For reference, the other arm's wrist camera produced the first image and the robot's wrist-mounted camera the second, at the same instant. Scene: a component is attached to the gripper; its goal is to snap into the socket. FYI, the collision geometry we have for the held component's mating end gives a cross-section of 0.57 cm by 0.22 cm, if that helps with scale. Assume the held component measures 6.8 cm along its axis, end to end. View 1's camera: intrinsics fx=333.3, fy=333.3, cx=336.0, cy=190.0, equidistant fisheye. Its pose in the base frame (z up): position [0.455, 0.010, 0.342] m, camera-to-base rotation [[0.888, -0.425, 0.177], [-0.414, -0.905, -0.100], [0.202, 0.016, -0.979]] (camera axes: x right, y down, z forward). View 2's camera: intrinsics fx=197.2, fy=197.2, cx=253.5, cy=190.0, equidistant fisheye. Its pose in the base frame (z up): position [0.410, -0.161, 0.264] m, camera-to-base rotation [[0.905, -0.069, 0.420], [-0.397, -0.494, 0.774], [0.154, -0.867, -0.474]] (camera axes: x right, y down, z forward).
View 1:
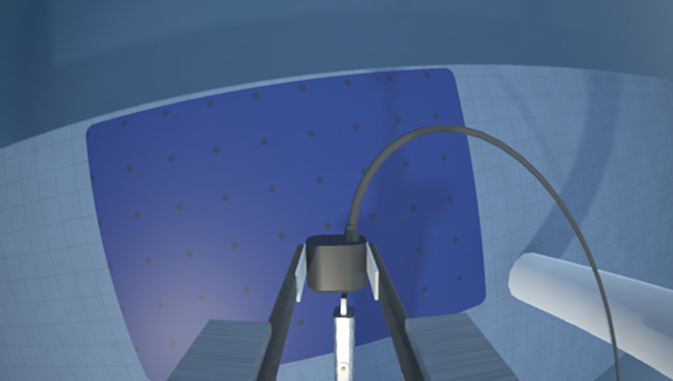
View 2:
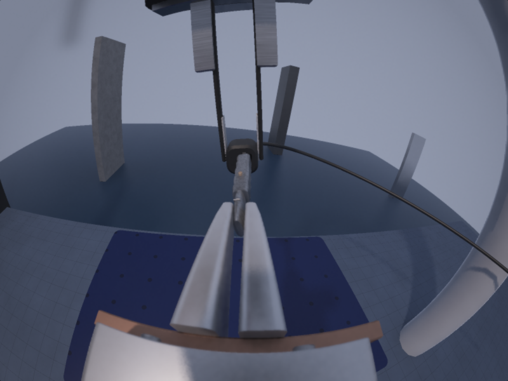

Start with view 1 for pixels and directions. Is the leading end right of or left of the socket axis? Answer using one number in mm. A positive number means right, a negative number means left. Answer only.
-3.3
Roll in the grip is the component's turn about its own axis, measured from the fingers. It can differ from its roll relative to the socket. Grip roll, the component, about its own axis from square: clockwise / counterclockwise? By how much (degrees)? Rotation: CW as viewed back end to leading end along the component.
Unclear from this view: probably between 2.0° counterclockwise and 34.0° counterclockwise. A closer look or another angle would help.
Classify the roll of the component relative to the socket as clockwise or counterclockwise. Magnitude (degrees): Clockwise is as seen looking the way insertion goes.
Hard to tell from this view: probably between 12.0° clockwise and 20.0° counterclockwise. A closer look or another angle would help.
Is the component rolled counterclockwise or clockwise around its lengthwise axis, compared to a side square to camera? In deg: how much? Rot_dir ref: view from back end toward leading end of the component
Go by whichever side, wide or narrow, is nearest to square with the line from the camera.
Can't tell exactly from this view: somewhere between 5.0° clockwise and 27.0° counterclockwise. I'd look again from closer, or from another side.
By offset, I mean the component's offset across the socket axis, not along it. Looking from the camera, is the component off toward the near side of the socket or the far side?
Near side
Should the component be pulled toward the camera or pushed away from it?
pushed
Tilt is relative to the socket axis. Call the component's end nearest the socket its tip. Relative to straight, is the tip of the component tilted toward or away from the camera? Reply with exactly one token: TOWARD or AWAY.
TOWARD
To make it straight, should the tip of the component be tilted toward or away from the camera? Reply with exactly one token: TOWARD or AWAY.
AWAY
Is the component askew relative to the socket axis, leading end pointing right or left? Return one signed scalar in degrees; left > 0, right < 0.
-0.6
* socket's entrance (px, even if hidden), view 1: (352, 286)
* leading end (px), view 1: (344, 295)
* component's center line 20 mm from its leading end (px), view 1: (344, 337)
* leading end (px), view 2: (244, 155)
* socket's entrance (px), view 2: (249, 157)
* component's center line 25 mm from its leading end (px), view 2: (243, 174)
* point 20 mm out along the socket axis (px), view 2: (249, 169)
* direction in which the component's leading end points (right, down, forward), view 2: [0.00, -0.59, 0.80]
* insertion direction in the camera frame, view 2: [0.00, -0.51, 0.86]
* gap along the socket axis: 2.9 mm
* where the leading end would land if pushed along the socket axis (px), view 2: (245, 154)
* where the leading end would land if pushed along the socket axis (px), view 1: (343, 288)
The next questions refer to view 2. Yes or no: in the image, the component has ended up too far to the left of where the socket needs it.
Yes
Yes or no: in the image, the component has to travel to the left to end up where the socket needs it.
No
